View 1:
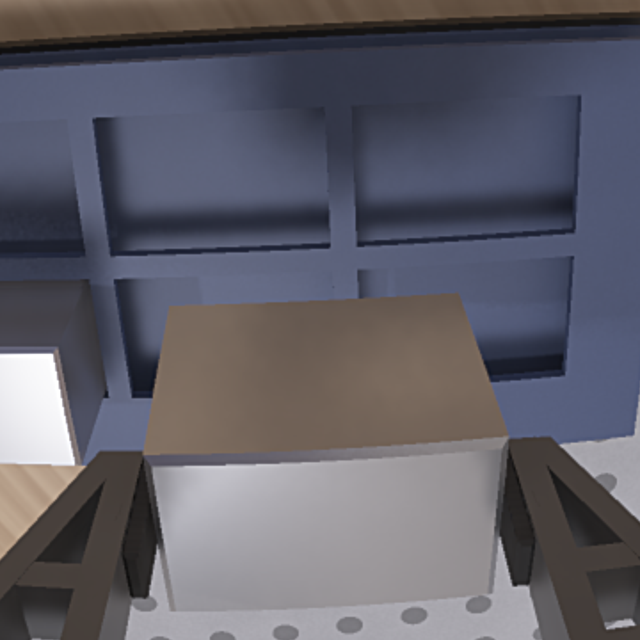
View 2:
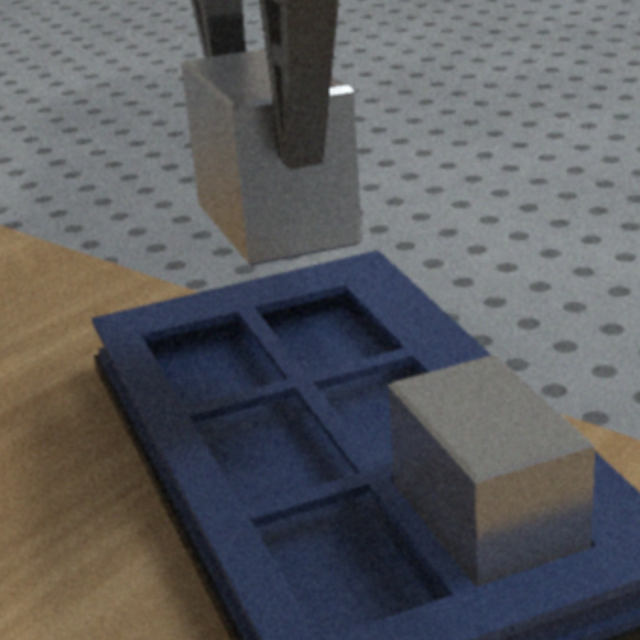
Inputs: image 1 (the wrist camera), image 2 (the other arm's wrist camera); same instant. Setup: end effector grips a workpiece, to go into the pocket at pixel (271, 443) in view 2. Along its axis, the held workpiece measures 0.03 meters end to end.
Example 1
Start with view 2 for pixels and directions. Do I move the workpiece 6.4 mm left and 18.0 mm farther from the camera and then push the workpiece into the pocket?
Not yet. That move goes the wrong way. Tilt the workpiece's tail end 2 degrees closer to the camera, pivoting on its leading end. Move the workpiece 6.4 mm left and 18.0 mm closer to the camera. Then slide it straight in.

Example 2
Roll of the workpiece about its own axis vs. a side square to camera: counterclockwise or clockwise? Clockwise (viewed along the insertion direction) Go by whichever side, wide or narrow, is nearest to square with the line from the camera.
Counterclockwise
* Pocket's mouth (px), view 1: (213, 184)
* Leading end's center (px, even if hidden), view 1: (316, 373)
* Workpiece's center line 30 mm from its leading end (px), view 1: (330, 537)
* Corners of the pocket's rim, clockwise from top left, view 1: (92, 117), (324, 106), (331, 248), (110, 256)
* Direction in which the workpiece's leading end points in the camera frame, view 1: [-0.05, -0.31, 0.95]
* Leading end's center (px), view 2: (277, 226)
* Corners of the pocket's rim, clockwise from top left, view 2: (188, 415), (295, 387), (360, 472), (242, 507)
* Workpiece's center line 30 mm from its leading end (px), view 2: (263, 74)
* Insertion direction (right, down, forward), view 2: [0.05, 0.84, 0.54]
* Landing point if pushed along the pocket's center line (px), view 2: (296, 394)
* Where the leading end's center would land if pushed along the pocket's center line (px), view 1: (314, 244)
